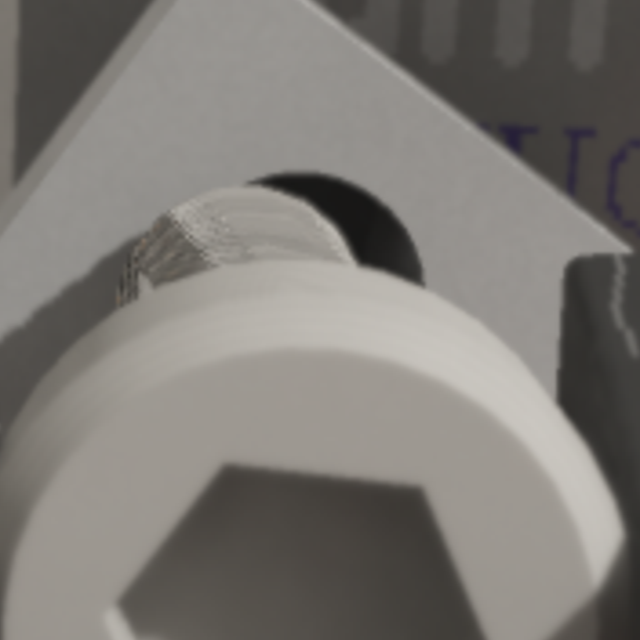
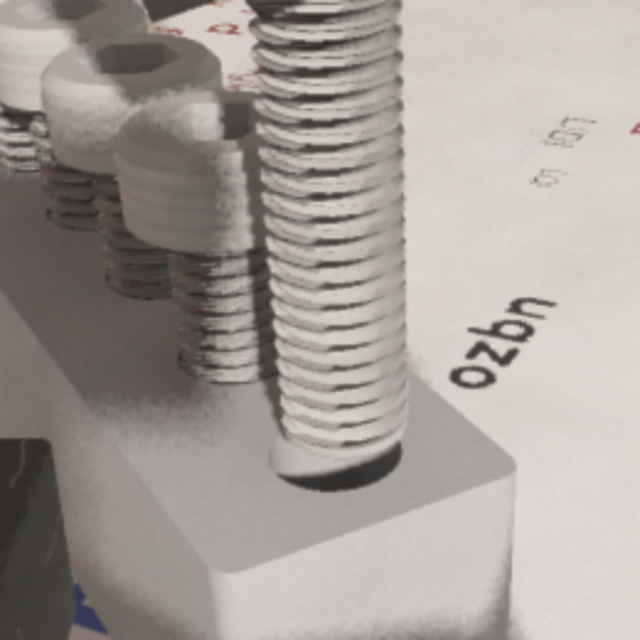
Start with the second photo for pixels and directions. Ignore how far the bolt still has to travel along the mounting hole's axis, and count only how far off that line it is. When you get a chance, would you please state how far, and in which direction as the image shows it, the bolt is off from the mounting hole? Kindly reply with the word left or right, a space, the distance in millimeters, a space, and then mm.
right 1.5 mm

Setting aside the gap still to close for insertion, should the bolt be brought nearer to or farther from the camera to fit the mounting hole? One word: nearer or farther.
nearer

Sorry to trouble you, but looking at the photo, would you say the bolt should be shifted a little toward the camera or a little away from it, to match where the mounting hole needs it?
toward

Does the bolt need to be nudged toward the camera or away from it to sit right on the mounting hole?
Toward it
